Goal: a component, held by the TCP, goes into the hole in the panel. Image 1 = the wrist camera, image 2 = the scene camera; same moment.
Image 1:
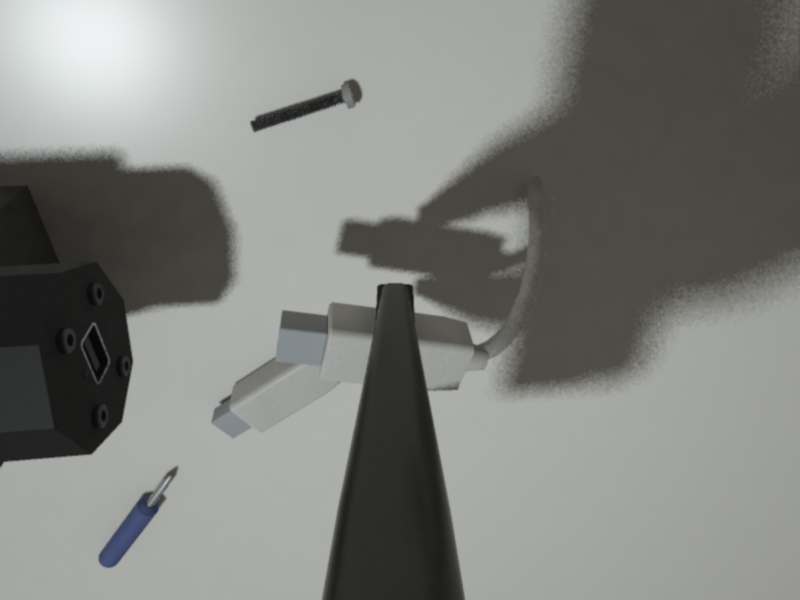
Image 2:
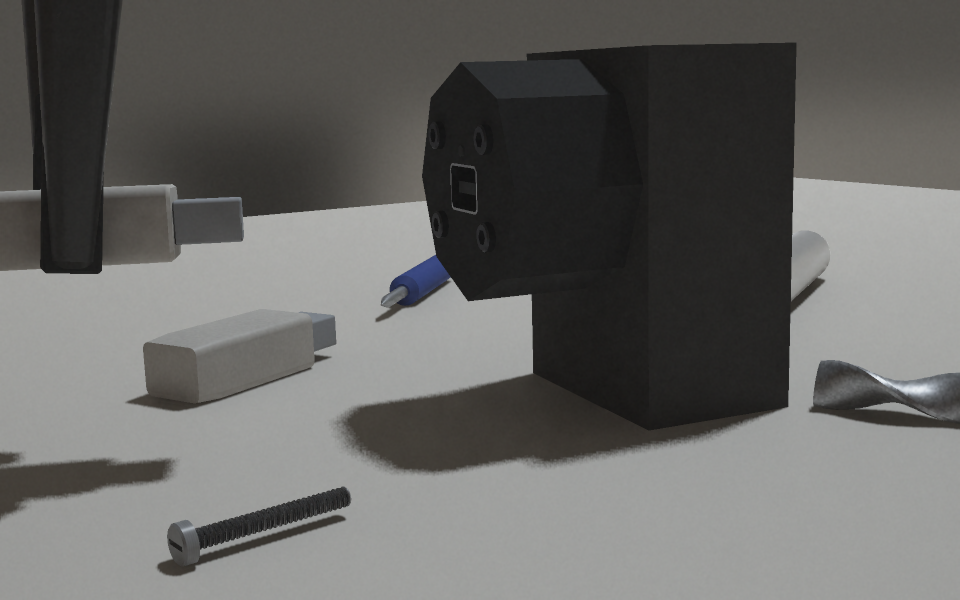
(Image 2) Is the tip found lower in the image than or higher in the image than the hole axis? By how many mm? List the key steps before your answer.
Tip at (242, 218), hole at (463, 188)
Gap along the axis ≈ 39.4 mm
Pushed straight in, it lands at (463, 202)
Its miss has a component of 13.8 px toward the bottom of the picture
Scale that way ≈ 5.68 px/mm
Offset = 13.8 / 5.68 = 2.4 mm
Answer: lower, 2.4 mm
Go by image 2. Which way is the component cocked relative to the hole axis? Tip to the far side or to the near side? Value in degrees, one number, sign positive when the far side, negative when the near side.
-13
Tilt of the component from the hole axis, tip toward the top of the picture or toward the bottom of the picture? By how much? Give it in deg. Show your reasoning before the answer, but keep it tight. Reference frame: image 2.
Tip at (242, 218)
30 mm back along its center line: (50, 227)
If it were straight, that would be at (48, 233)
The difference has a component of 5.0 px toward the top of the picture
At about 6.4 px/mm, that's 5.0 / 6.4 = 0.8 mm
Its tail end leans asin(0.8 / 30) = 2° that way, so its tip points toward the bottom of the picture
Answer: down, 2 degrees
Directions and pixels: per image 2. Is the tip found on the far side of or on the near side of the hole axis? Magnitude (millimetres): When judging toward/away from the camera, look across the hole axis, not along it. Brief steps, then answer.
Image 2: tip at (242, 218), hole at (463, 188)
Image 1: tip at (278, 335), hole at (95, 353)
Let g be the gap along the axis, d the offset away from image 2's camera, and s the offset downward in image 2
s ≈ 2.4 mm
In image 2 it looks 36.6 mm out along the axis: 0.92 g + 0.38 d = 36.6
In image 1 it looks -1.2 mm across the axis (down is positive): 0.71 d - 0.7 s = -1.2
Solving: g = 39.5 mm, d = 0.7 mm
Answer: far side, 0.7 mm
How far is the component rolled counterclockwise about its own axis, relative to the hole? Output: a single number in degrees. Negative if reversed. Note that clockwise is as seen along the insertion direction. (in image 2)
4
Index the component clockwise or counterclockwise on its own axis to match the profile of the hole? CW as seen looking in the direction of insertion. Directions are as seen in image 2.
clockwise
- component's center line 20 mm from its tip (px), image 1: (363, 345)
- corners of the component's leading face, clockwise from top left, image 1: (282, 308), (279, 328), (275, 362), (277, 342)
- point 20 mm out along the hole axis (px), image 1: (189, 347)
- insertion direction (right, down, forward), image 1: [-0.99, 0.06, -0.09]
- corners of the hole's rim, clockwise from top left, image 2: (451, 165), (475, 168), (476, 212), (452, 206)
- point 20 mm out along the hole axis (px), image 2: (355, 195)
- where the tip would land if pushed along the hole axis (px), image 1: (100, 347)
